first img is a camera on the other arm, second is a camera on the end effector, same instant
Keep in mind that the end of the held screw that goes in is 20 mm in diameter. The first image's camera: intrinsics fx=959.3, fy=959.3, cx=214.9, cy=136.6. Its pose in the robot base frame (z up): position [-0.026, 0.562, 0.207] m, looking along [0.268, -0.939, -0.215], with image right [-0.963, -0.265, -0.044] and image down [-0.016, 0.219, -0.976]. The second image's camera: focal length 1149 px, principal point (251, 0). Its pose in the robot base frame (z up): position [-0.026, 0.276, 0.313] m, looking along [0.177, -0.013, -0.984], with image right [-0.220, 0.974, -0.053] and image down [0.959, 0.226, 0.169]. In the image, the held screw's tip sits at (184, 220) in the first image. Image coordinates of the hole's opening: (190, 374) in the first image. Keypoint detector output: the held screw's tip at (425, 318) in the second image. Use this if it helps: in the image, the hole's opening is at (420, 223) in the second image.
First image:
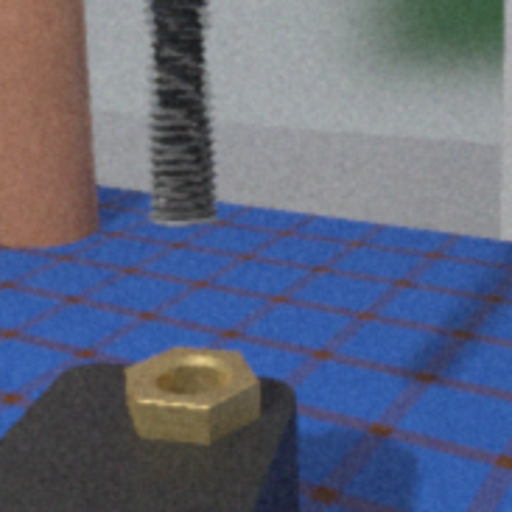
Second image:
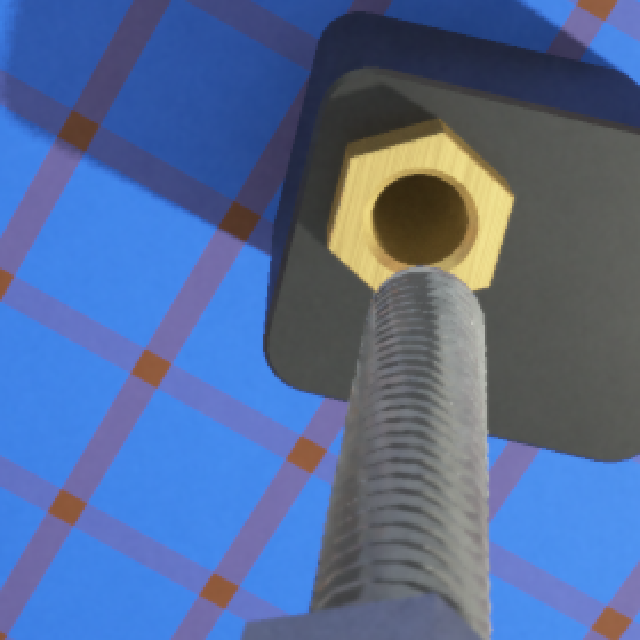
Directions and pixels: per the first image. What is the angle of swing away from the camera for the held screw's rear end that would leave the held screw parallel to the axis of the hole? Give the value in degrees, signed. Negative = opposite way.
-8

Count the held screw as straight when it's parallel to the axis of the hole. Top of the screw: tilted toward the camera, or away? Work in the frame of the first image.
Away

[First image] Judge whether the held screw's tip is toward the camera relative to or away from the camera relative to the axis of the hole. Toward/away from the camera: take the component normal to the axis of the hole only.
Away

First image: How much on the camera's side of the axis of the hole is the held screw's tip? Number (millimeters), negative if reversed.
-3

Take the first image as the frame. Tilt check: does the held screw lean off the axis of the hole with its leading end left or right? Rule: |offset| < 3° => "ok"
ok
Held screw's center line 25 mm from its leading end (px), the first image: (181, 132)
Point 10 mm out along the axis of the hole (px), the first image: (189, 342)
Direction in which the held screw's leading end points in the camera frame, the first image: [0.03, 1.00, 0.09]
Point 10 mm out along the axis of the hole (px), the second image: (424, 241)
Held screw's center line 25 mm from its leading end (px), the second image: (419, 389)
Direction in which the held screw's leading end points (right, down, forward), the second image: [0.18, -0.16, 0.97]
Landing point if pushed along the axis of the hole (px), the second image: (404, 222)
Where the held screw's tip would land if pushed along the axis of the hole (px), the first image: (191, 369)

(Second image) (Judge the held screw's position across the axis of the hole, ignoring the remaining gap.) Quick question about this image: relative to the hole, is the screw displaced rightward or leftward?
It's displaced leftward.

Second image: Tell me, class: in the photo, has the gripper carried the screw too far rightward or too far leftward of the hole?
It has carried it too far leftward.
